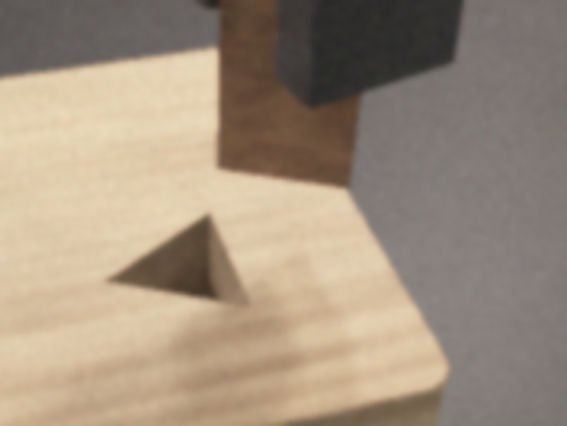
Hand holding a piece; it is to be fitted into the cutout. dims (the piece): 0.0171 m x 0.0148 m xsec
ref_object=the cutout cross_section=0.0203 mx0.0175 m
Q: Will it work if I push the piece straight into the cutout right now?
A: No. Move the piece 13 mm left and 6 mm towards the camera. Then push it straight in.
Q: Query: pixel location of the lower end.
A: (289, 159)
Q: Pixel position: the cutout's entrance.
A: (189, 265)
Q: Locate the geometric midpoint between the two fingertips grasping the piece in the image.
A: (310, 22)
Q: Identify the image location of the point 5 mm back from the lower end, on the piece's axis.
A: (291, 128)
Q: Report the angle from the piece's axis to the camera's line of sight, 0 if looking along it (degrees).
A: 53°
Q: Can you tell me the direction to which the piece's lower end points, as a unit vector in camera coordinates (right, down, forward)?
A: [-0.03, 0.73, 0.68]
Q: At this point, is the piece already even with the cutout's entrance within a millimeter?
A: no
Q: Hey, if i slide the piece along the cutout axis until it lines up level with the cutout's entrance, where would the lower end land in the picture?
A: (283, 240)
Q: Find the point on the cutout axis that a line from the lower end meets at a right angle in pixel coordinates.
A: (188, 183)
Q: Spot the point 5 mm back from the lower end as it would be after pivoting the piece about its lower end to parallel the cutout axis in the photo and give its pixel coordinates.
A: (291, 128)
